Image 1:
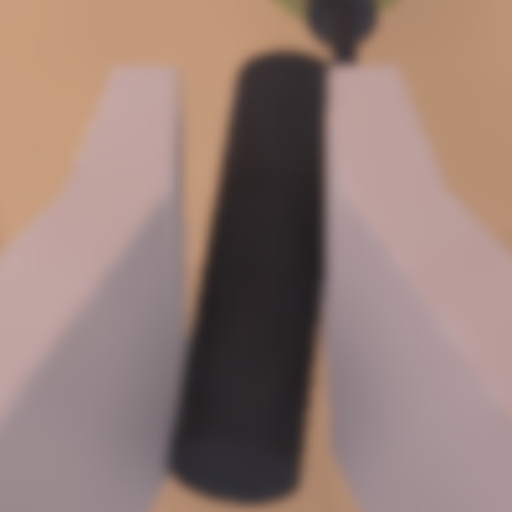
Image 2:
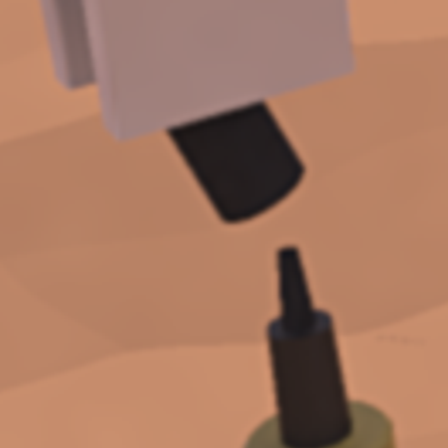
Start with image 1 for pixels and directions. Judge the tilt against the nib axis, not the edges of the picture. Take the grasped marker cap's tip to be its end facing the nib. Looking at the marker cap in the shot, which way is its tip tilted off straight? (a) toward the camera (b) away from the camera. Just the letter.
a
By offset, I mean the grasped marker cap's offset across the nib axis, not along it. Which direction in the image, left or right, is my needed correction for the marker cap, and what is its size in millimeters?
Right, 5 mm
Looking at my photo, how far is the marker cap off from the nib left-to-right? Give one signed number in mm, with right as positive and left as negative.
-5 mm
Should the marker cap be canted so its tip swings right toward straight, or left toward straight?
Left
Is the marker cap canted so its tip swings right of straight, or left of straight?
Right
